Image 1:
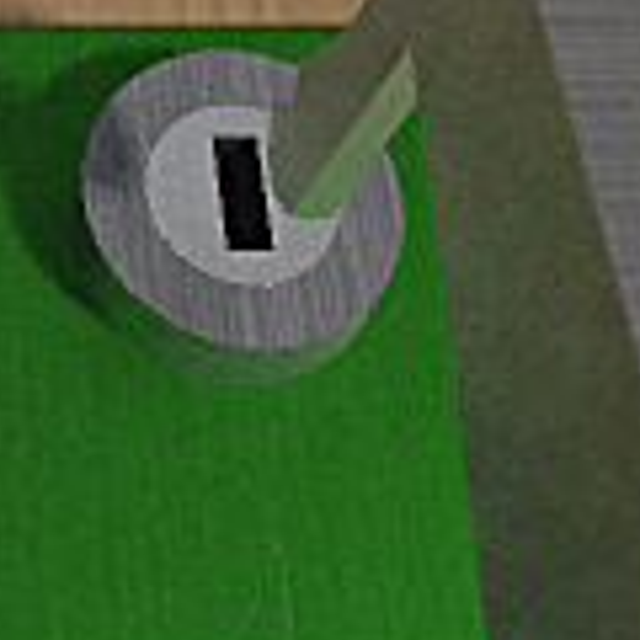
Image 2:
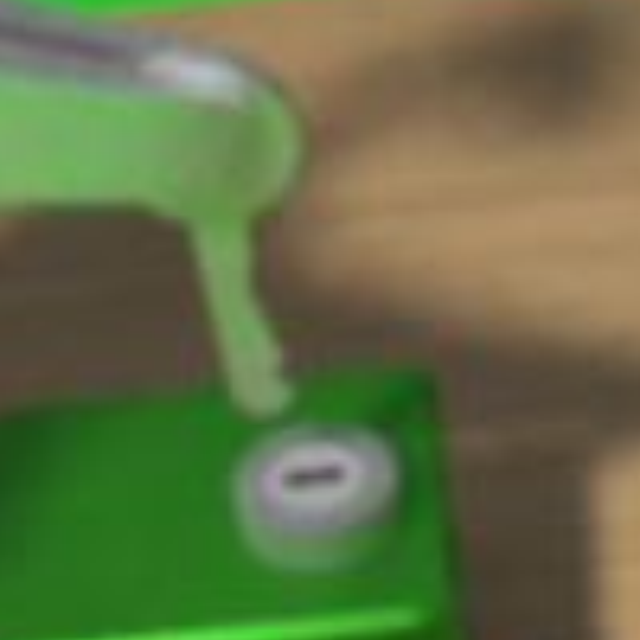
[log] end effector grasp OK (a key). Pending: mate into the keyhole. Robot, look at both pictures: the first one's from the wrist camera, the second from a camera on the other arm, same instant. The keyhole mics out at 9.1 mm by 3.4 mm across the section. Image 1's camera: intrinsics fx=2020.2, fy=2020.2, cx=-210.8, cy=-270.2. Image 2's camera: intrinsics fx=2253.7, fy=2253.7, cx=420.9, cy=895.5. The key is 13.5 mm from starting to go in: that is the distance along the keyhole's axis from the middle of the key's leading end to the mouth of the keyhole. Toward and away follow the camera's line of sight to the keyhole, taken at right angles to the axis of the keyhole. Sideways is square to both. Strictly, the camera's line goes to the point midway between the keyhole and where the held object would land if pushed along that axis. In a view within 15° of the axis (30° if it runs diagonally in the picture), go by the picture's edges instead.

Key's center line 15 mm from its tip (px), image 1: [353, 79]
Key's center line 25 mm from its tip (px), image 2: [234, 264]
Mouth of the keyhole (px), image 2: [314, 477]

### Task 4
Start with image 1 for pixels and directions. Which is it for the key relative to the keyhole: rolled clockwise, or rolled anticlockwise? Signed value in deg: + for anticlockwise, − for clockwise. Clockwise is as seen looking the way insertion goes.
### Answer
0
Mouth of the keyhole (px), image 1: [242, 192]
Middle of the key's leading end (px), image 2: [268, 407]
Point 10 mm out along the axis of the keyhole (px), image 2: [305, 422]
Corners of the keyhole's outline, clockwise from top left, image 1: [211, 136], [256, 136], [274, 251], [227, 250]

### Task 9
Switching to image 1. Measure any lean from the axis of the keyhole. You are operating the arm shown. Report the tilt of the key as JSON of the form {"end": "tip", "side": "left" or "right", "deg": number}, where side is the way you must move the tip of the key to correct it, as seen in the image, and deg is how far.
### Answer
{"end": "tip", "side": "right", "deg": 4}

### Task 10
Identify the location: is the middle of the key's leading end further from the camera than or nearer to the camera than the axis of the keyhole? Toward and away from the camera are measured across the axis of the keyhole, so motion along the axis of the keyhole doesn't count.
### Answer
Nearer

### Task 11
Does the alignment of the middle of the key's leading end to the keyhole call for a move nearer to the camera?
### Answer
No
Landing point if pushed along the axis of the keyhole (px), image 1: [251, 254]
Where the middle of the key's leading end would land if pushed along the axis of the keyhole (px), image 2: [281, 481]
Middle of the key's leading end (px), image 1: [288, 175]
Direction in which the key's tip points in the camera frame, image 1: [-0.07, 0.57, 0.82]

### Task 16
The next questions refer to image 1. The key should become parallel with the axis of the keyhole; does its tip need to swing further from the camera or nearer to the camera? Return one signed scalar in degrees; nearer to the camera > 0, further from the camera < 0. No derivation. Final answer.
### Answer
0
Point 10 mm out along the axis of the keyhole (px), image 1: [268, 132]
